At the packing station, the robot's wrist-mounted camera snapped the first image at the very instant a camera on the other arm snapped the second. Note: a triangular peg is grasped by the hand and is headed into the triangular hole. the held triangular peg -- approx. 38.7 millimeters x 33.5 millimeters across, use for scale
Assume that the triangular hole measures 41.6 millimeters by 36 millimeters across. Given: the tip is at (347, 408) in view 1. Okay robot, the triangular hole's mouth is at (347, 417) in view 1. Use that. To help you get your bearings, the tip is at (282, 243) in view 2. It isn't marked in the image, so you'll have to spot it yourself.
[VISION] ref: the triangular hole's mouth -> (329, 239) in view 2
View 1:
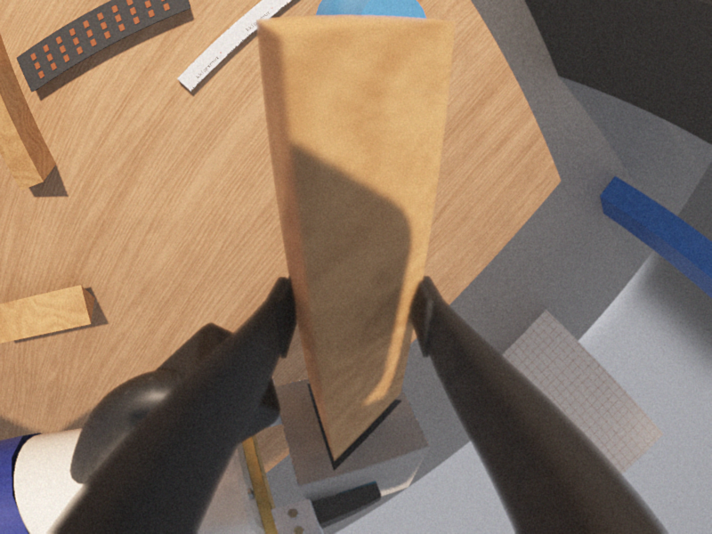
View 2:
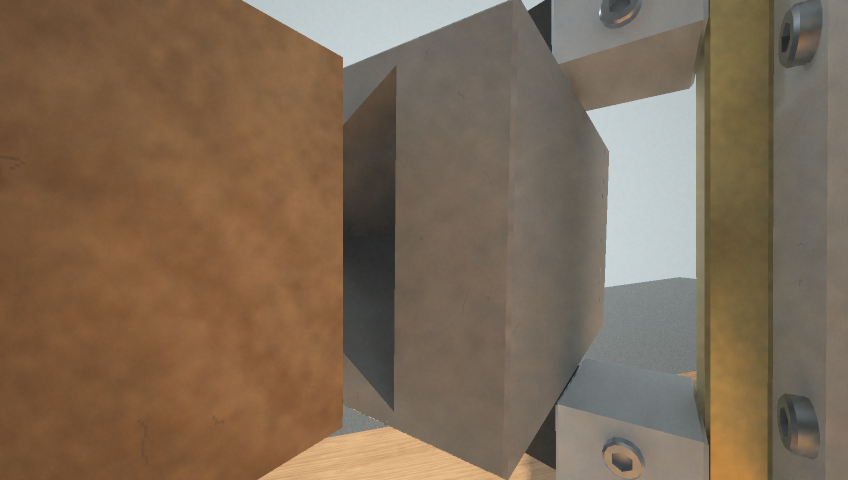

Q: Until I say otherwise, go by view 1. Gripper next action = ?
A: It's lined up and straight, so guide it straight in.
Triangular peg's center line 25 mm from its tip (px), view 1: (346, 377)
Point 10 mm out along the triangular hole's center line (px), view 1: (347, 406)
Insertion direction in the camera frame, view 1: [0.00, 0.74, 0.68]
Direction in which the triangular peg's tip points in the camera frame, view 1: [0.00, 0.74, 0.68]
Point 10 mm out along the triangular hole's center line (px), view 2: (259, 240)
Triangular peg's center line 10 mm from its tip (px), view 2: (188, 245)
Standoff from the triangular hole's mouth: 0.7 cm
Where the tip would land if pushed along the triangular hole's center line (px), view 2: (328, 242)
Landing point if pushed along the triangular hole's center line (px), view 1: (347, 415)
